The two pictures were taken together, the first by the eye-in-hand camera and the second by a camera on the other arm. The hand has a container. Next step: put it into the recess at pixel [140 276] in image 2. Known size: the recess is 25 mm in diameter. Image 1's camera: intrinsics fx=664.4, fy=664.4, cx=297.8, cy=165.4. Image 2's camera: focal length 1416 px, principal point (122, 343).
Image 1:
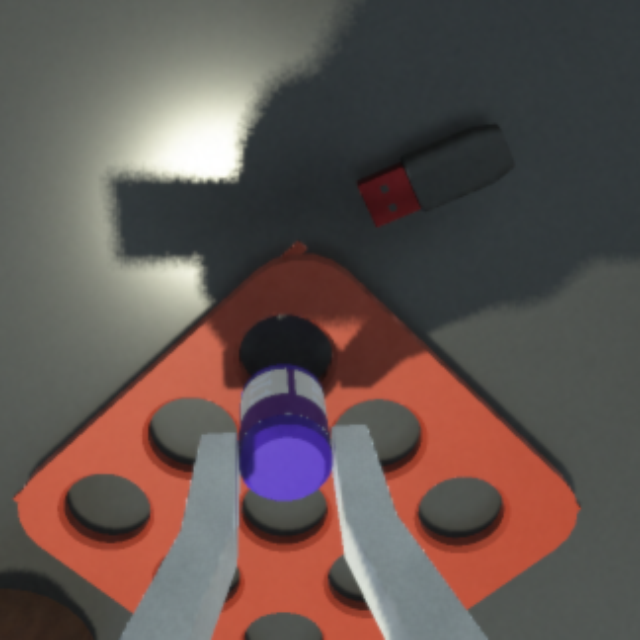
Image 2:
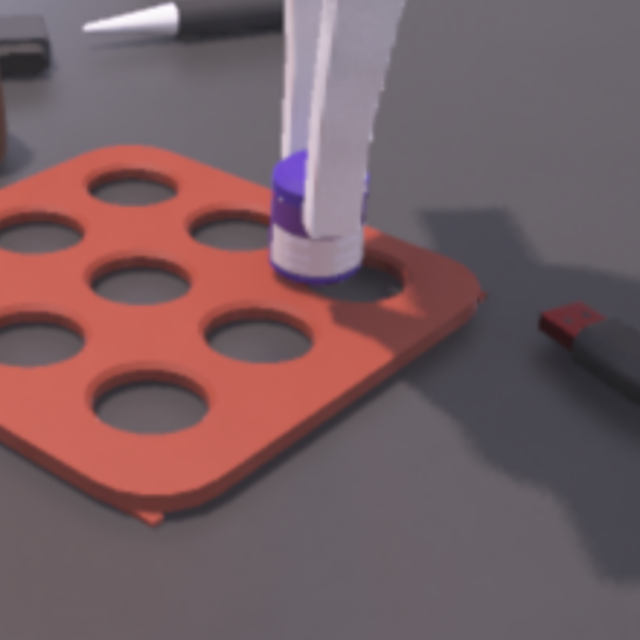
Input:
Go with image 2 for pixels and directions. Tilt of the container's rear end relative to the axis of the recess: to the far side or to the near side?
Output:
Near side

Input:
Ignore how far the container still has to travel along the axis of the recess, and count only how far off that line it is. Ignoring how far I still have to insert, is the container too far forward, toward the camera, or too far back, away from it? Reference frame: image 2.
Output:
It's too far back.

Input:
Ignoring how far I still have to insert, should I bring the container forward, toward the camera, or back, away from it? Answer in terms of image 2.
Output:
I should bring it forward.

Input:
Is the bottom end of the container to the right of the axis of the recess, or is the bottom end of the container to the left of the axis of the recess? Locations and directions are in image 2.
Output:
Right

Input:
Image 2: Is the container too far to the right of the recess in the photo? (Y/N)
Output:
Y
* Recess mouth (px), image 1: (284, 514)
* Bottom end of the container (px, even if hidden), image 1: (282, 395)
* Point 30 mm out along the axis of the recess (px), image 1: (282, 612)
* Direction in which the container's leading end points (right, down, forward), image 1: [-0.06, -0.31, 0.95]
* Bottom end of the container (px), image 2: (313, 265)
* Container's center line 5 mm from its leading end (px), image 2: (315, 247)
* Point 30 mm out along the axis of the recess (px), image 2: (141, 161)
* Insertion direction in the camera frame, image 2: [0.00, 0.85, 0.53]
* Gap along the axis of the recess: 1.8 mm
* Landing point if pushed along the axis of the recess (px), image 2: (313, 272)
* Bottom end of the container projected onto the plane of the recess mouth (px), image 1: (282, 390)

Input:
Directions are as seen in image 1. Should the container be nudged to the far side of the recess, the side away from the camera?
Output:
Yes

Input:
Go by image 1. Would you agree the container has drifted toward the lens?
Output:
Yes

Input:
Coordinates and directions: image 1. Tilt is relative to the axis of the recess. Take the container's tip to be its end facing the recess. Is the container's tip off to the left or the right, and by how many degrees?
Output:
The left, 3°
